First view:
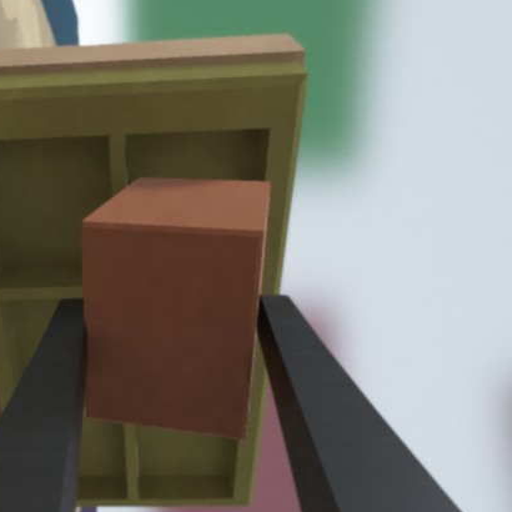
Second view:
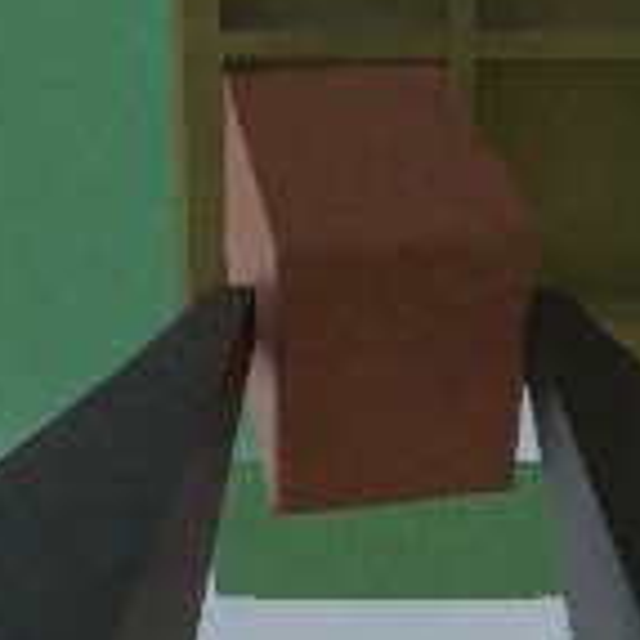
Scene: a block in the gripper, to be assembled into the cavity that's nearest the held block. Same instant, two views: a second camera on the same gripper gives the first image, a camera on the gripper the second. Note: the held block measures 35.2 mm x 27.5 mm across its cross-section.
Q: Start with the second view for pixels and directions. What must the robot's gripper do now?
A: Swing the block's tail end 13° left and 14° toward the top of the picture, pivoting on its leading end. Shift the block 4.4 mm toward the bottom of the picture. Then guide it straight in.
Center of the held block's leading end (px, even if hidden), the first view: (199, 259)
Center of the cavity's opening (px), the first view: (194, 213)
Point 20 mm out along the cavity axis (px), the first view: (202, 255)
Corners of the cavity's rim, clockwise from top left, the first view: (124, 134), (270, 127), (254, 281), (130, 285)
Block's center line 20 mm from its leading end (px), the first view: (186, 287)
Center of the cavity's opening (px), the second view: (335, 194)
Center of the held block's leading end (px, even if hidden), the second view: (329, 189)
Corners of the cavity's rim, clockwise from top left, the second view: (220, 56), (448, 57), (445, 325), (227, 324)
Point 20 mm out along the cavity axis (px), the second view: (329, 235)
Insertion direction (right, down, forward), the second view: [0.00, -0.16, 0.99]
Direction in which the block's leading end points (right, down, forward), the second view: [-0.22, -0.38, 0.90]
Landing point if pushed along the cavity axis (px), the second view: (333, 164)
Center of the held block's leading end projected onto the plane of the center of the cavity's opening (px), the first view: (194, 229)
